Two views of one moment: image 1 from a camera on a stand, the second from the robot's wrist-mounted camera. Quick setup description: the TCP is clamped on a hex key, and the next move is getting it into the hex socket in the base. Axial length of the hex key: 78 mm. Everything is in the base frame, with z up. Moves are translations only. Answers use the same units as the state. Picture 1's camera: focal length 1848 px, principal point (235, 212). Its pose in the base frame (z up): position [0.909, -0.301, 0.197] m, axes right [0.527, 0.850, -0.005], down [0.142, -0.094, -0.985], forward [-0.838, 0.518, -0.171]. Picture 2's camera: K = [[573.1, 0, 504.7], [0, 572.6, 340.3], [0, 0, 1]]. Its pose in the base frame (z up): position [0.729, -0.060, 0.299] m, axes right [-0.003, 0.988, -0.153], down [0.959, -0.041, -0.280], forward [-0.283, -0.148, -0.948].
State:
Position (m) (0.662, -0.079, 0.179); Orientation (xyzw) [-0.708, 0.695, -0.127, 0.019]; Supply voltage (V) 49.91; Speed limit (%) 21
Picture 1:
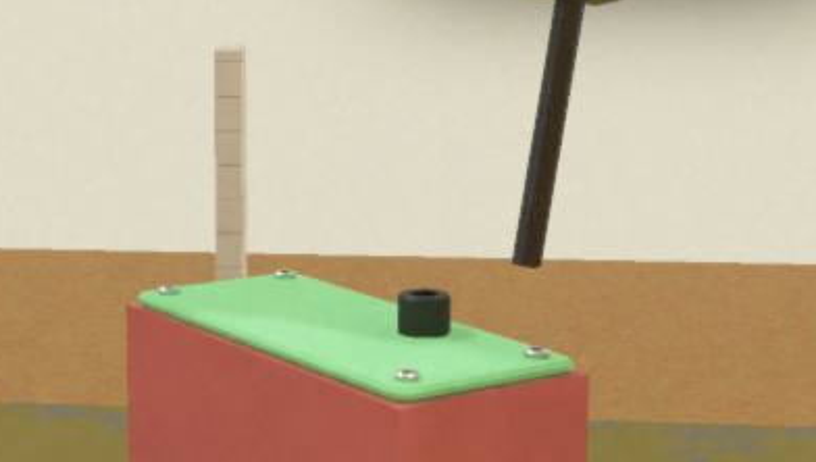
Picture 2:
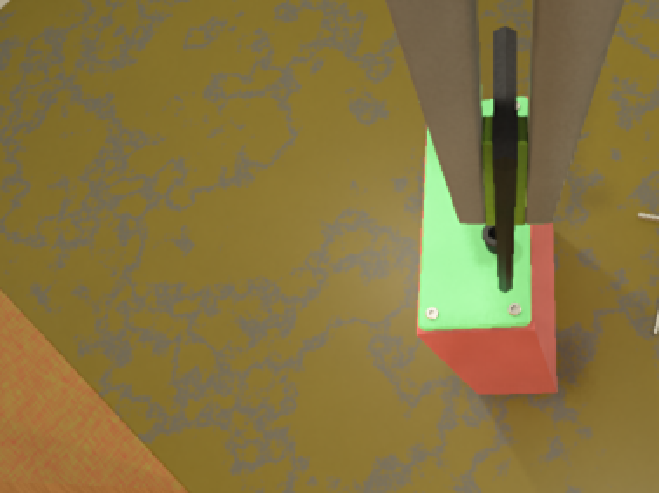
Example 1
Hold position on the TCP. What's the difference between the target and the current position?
(0.000, 0.000, 0.000)
